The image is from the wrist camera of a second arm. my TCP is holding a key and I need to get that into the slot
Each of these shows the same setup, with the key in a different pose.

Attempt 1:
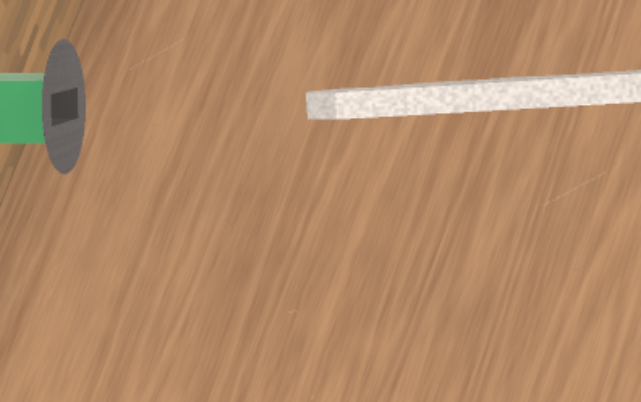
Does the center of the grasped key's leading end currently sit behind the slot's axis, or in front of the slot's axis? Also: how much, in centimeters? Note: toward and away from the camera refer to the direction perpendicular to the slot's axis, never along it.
0.0 cm

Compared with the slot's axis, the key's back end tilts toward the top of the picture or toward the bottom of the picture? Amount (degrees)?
up, 3 degrees

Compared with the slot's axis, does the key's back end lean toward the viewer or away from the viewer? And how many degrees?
away, 3 degrees
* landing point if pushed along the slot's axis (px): (64, 106)
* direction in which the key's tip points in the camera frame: [-0.94, 0.06, 0.34]

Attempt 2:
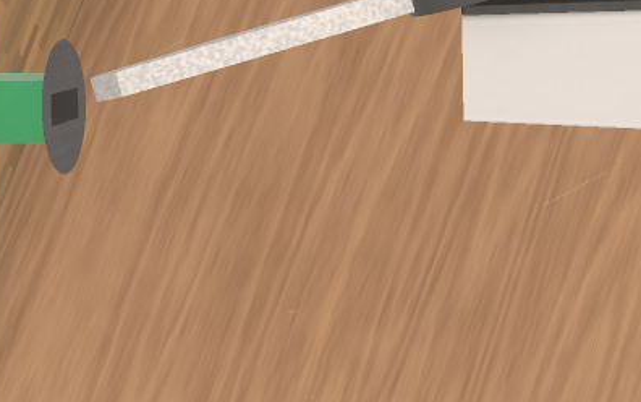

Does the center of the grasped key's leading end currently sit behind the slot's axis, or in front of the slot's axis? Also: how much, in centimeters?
0.0 cm

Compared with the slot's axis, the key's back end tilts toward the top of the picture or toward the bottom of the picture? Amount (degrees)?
up, 16 degrees

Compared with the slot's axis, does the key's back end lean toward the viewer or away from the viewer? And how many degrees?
away, 9 degrees
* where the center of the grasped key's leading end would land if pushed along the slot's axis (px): (64, 89)
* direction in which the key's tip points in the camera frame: [-0.93, 0.28, 0.23]

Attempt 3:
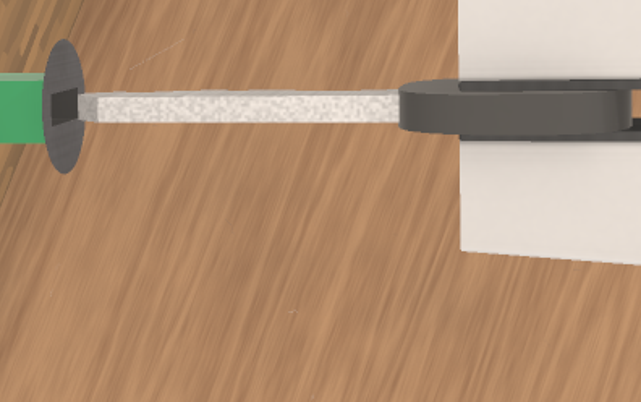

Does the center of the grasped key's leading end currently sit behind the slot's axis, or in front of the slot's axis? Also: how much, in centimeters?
0.0 cm

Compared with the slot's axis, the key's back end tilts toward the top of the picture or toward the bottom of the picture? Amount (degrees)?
0 degrees

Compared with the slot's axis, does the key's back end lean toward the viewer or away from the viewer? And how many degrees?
0 degrees

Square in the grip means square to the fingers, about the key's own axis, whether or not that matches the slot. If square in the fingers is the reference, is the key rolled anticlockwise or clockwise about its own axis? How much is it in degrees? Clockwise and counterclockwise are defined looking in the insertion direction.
0 degrees
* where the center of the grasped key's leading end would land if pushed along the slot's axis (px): (64, 106)
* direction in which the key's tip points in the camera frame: [-0.92, 0.00, 0.39]
